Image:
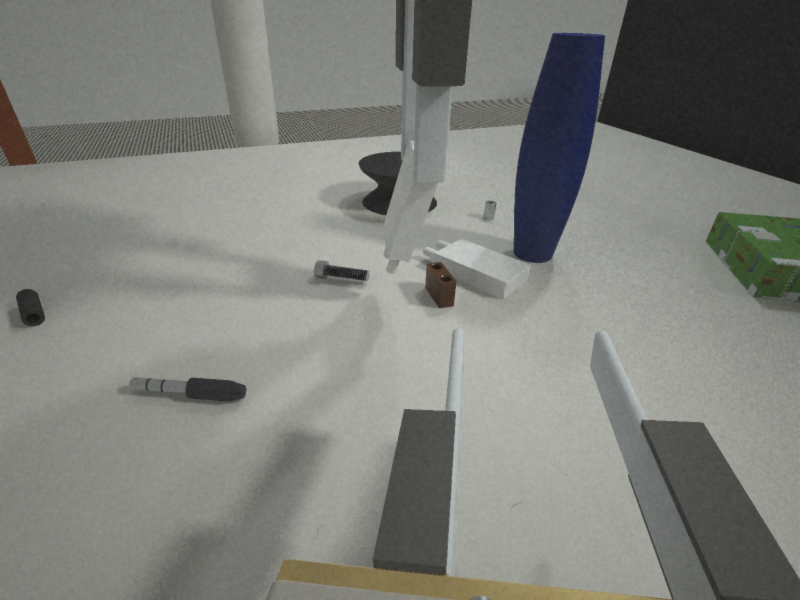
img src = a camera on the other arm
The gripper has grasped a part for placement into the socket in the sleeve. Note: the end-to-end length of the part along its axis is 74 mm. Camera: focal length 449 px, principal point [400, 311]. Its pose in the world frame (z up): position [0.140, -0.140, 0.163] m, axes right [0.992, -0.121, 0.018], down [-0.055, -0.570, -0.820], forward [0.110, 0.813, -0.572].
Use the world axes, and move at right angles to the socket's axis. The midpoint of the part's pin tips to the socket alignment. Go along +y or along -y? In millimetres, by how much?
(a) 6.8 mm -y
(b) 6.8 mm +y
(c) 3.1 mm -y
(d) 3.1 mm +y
a
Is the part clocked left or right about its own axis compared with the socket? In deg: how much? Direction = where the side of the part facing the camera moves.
8° left
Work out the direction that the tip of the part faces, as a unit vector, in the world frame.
[-0.25, 0.12, -0.96]
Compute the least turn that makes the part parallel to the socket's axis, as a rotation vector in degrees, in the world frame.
[-7, -14, 0]
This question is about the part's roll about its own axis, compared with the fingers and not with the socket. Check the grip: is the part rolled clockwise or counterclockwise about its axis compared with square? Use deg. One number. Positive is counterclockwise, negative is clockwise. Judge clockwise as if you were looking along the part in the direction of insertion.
1
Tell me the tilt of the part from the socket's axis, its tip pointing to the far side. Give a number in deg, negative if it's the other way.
5
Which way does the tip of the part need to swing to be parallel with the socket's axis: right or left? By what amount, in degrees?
15° right
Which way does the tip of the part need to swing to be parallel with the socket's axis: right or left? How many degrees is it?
15° right
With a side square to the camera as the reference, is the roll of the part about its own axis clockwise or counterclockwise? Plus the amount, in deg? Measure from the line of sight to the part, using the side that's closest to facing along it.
18° counterclockwise
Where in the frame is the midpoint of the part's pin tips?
[389, 263]
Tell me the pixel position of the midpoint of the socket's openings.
[441, 272]
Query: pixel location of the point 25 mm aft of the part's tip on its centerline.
[400, 230]
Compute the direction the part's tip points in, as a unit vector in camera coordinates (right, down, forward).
[-0.28, 0.73, 0.62]
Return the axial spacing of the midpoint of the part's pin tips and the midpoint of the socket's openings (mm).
4.1
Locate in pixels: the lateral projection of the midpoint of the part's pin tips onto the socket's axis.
[441, 266]
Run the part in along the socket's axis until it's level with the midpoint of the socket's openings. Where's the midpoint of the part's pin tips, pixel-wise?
[389, 269]
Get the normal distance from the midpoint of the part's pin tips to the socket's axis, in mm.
33.5
